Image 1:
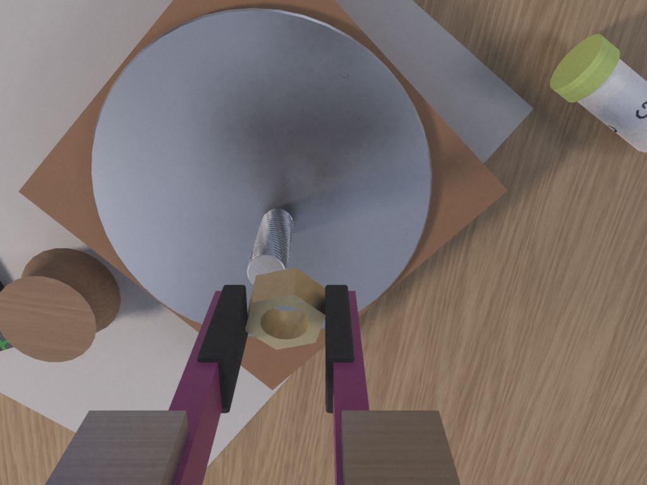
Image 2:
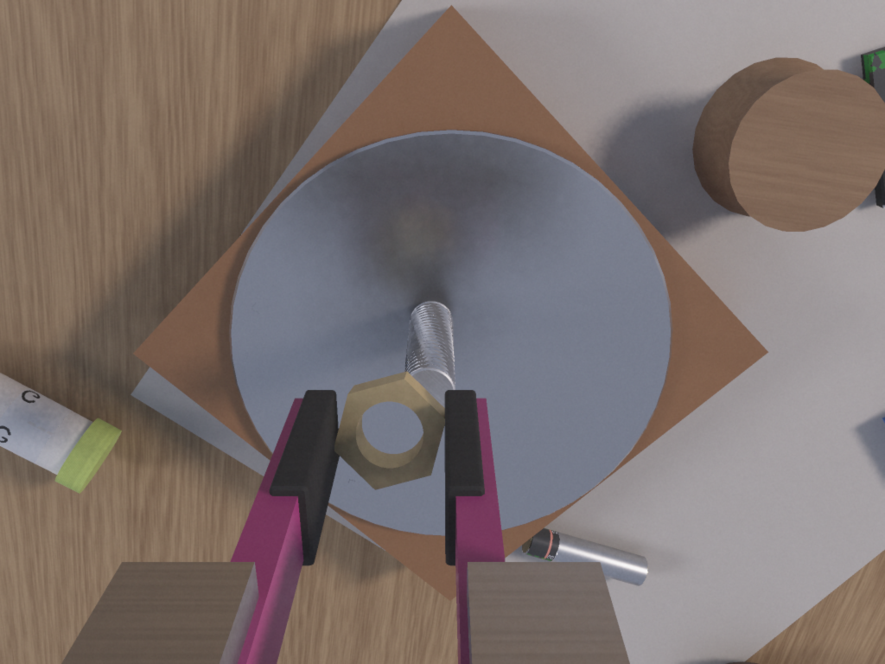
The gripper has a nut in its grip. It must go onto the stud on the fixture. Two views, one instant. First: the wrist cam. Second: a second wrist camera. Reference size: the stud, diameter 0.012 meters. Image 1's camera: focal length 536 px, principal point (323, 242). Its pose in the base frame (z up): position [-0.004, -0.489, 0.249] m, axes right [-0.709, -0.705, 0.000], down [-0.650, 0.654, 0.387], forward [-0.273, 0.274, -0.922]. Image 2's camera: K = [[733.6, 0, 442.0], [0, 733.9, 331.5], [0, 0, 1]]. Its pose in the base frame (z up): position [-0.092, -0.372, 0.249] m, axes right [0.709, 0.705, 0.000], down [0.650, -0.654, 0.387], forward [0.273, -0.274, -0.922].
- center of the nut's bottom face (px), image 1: (286, 295)
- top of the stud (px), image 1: (266, 273)
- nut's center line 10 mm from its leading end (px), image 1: (284, 322)
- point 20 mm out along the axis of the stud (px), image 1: (258, 306)
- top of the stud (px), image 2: (428, 392)
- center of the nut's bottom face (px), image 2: (393, 423)
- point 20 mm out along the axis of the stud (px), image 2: (427, 439)
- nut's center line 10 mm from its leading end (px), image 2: (389, 434)
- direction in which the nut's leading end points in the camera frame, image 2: [0.00, -0.10, 1.00]
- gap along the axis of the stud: 13.7 mm
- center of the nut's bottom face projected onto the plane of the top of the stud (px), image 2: (397, 392)
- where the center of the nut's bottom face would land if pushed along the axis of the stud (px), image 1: (289, 273)
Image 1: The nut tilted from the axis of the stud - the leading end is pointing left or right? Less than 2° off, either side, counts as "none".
left
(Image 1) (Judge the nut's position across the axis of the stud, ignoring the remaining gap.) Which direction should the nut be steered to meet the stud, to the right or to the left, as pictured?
It should be steered to the left.
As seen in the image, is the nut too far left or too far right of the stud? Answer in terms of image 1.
Too far right
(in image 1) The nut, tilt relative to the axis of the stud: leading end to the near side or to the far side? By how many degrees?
17° to the near side
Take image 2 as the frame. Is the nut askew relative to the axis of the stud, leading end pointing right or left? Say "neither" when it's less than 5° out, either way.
neither
